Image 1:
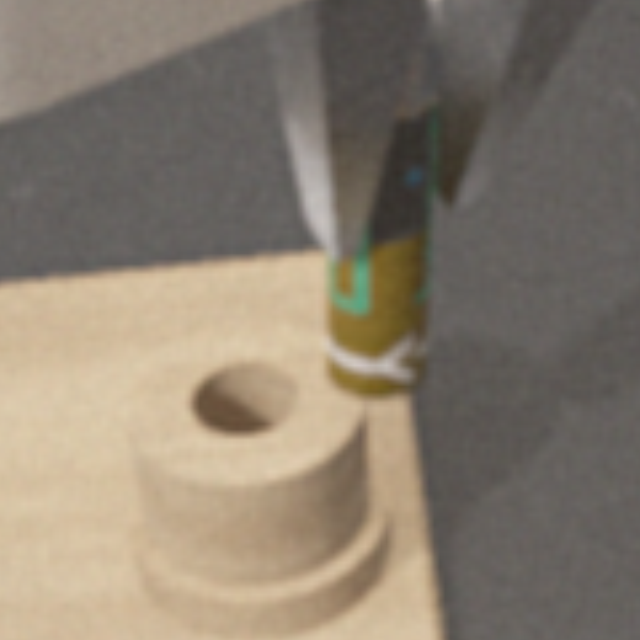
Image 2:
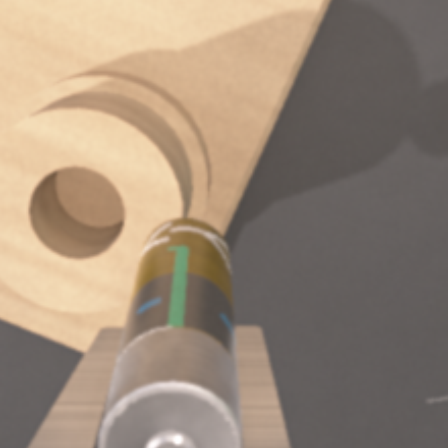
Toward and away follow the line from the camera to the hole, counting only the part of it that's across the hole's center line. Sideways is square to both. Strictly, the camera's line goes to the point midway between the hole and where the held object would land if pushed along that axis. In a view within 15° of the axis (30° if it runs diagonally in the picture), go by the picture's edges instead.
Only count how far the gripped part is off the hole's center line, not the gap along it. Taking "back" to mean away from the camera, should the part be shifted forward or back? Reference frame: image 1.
forward

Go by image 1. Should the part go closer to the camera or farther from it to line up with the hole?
Closer

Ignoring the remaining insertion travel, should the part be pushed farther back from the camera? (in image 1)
No.

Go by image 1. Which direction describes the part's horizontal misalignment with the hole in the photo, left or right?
Right

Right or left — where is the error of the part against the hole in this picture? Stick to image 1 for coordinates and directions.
Right

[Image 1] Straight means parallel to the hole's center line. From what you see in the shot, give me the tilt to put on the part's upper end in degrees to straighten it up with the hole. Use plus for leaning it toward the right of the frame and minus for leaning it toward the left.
-3°

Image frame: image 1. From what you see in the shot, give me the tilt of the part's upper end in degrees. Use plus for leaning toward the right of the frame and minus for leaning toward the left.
3°

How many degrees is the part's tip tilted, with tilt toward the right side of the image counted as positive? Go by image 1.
-3°
